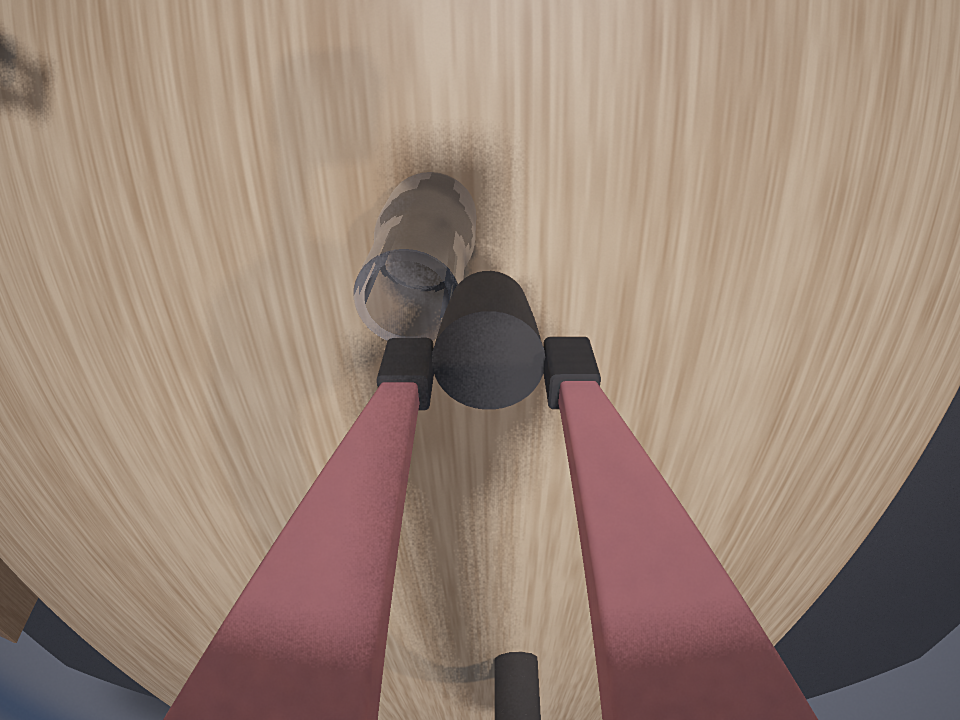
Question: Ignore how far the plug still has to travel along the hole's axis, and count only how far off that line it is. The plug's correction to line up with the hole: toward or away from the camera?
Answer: Away
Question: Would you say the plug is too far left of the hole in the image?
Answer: No
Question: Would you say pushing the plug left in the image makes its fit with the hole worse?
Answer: No
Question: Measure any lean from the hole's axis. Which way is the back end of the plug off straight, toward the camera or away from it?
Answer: Toward the camera, by 5°.
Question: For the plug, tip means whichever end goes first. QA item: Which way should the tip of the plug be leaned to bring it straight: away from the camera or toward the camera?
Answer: The tip should be leaned 5° toward the camera.
